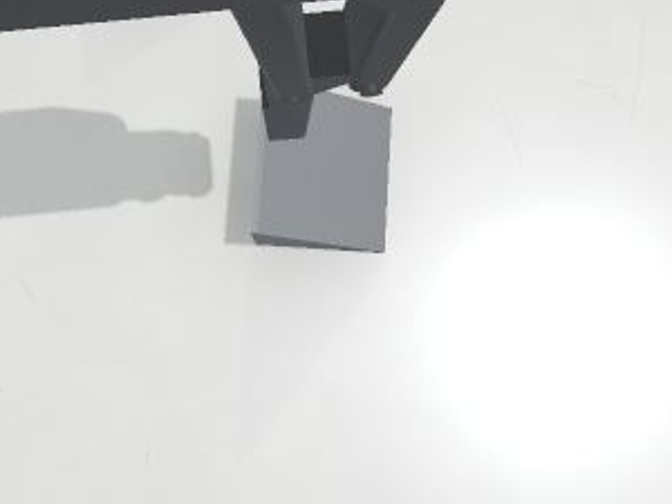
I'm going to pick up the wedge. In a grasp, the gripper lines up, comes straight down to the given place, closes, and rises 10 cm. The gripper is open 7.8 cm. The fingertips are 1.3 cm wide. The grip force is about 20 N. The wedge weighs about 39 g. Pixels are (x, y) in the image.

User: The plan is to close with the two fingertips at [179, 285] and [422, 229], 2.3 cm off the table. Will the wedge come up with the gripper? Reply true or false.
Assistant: false
